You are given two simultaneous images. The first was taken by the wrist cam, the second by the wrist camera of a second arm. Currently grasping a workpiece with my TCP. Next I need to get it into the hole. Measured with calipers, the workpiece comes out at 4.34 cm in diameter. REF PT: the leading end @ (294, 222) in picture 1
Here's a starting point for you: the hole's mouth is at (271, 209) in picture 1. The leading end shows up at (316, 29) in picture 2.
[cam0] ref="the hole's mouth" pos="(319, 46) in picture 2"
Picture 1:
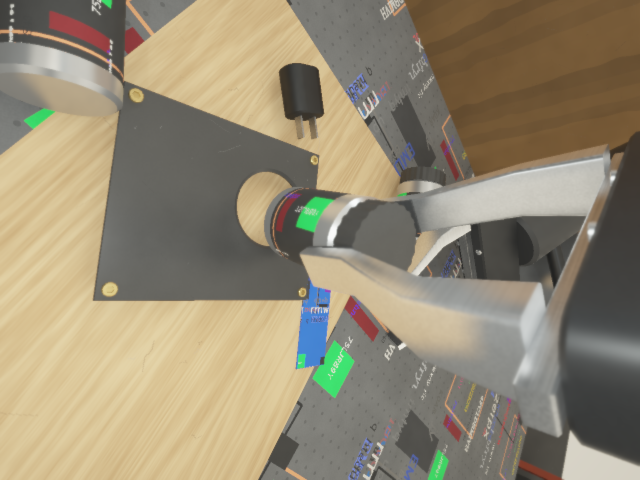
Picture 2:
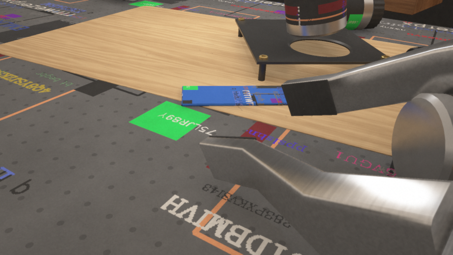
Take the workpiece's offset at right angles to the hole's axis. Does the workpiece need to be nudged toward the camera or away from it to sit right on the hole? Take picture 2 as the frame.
Away from it
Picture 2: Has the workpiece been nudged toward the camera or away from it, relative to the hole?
Toward it
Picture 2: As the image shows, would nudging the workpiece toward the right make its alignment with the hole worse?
No
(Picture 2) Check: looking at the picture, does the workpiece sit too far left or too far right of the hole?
Too far left
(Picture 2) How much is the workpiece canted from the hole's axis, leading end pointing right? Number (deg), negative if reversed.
12
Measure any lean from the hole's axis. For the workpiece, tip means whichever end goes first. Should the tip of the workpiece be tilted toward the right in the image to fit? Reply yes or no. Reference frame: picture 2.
no
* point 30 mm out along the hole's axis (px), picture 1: (301, 205)
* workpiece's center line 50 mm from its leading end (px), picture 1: (349, 238)
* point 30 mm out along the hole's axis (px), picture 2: (326, 7)
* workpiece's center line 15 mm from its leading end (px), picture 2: (315, 9)
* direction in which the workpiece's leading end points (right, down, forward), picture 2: [0.17, 0.86, 0.48]
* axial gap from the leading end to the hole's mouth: 15.0 mm
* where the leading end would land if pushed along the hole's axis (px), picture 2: (313, 49)
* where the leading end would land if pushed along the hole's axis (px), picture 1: (280, 223)
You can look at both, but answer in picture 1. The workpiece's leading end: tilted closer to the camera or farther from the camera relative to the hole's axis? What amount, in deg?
farther, 5°
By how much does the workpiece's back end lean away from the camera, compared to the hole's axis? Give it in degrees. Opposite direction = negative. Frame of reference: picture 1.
-5
